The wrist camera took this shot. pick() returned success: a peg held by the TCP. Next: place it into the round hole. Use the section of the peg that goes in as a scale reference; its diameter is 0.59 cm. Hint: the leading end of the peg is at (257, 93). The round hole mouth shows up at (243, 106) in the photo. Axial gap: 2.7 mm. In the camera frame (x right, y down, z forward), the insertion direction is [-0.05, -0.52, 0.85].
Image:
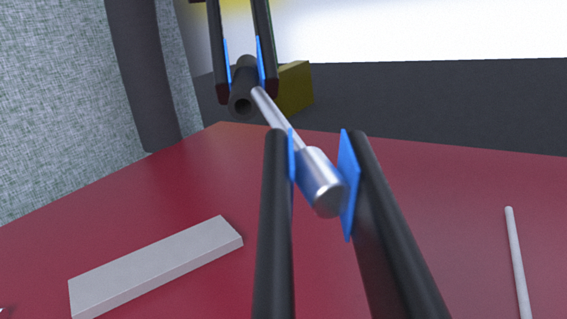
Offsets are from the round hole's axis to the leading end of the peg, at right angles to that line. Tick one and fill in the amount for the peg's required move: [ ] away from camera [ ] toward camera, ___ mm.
Away from camera, 7.9 mm

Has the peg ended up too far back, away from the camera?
No

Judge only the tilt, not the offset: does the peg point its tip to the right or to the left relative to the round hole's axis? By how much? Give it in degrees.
left, 15°

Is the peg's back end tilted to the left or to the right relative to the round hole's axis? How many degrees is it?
right, 15°
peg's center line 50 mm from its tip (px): (298, 152)
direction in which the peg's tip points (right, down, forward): [-0.31, -0.51, 0.80]
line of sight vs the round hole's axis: 23°
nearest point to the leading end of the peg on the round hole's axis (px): (242, 109)
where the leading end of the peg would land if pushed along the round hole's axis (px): (257, 90)
